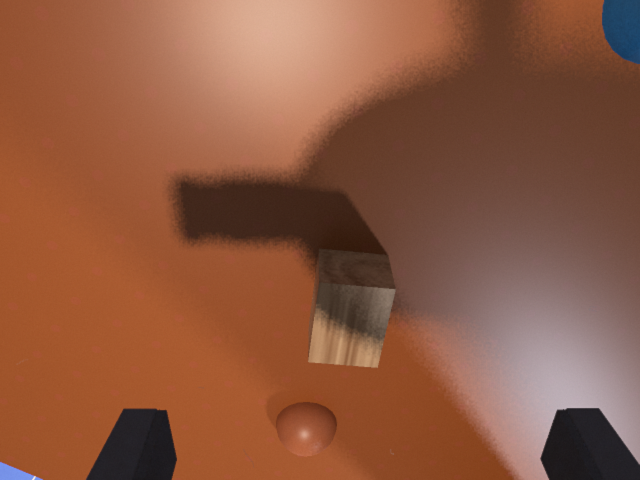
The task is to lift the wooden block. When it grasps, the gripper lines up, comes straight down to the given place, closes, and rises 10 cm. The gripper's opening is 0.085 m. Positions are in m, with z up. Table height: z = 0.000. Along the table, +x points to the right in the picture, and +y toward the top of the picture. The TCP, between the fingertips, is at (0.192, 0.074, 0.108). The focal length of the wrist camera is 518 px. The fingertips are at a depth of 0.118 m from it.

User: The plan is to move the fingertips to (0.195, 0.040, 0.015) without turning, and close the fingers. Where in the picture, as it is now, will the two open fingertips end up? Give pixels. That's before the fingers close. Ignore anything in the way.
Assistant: (246, 303) and (451, 303)

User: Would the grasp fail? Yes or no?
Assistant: No

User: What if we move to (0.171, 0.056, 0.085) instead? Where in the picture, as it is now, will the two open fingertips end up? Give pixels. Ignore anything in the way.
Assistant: (129, 409) and (429, 409)

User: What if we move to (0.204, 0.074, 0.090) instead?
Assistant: (238, 374) and (568, 374)
